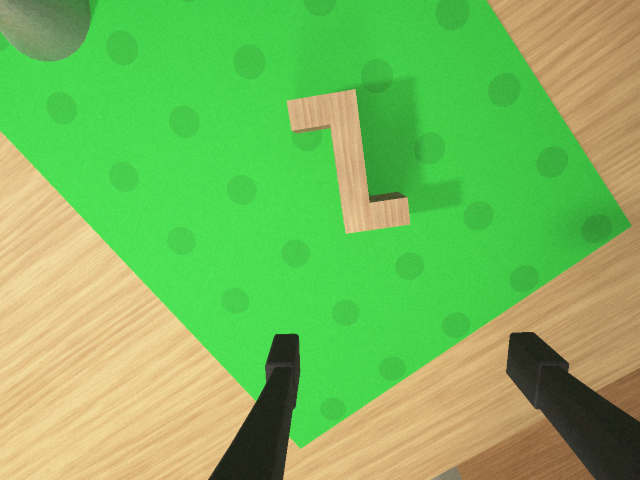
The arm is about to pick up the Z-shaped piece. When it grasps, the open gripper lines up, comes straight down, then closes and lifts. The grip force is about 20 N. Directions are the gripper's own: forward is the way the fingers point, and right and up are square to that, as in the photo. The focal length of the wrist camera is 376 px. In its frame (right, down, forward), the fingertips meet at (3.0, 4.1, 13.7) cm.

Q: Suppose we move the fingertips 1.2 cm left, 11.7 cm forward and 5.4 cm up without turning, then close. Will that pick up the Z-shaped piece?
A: Yes

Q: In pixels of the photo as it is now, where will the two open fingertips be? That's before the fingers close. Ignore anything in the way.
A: (292, 181) and (410, 179)

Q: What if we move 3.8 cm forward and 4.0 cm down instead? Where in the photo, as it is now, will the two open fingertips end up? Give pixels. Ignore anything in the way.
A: (308, 387) and (463, 387)

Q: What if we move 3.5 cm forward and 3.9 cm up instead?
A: (303, 230) and (477, 228)

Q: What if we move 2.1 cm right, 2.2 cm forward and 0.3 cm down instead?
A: (353, 332) and (532, 331)
